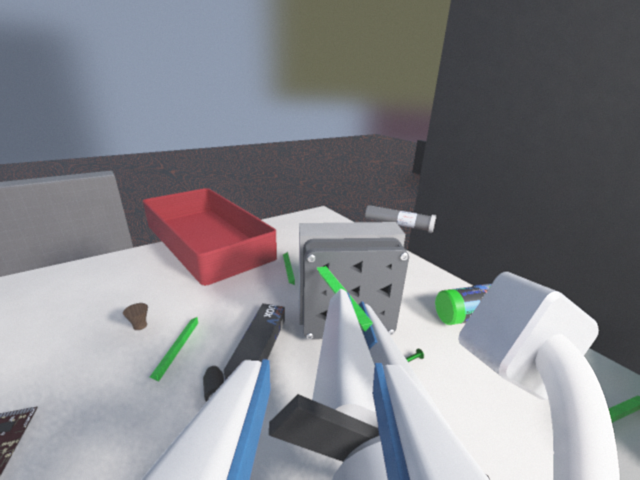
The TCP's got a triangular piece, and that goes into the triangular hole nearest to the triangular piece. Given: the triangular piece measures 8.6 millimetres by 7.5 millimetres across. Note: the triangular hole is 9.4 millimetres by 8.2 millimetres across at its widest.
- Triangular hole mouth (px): [325, 268]
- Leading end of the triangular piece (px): [320, 269]
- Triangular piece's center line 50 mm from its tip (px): [350, 307]
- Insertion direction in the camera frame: [-0.10, -0.45, 0.89]
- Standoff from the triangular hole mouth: 6.7 mm
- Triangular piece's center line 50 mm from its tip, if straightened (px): [327, 309]
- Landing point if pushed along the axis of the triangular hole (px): [320, 265]
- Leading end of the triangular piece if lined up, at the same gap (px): [326, 272]
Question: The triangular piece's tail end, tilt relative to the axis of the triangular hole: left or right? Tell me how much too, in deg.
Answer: Right, 18°
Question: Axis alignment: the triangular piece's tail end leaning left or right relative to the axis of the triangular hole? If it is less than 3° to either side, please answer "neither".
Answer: Right
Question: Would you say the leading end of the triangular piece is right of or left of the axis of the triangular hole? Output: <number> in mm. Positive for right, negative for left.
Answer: -3.9
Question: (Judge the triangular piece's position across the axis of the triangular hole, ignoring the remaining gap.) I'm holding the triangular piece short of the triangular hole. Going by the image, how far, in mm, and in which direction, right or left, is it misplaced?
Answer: 3.9 mm, left
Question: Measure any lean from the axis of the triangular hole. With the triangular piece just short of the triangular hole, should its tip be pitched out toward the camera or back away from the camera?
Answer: Back away from the camera
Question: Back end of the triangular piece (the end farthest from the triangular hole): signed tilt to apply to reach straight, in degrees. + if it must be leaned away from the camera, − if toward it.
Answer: -6°
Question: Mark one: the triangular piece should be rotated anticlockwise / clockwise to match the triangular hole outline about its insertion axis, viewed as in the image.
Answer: anticlockwise
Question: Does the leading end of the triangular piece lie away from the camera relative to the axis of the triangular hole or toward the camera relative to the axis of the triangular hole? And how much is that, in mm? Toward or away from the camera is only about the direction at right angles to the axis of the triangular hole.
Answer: Toward, 3.7 mm
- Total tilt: 19°
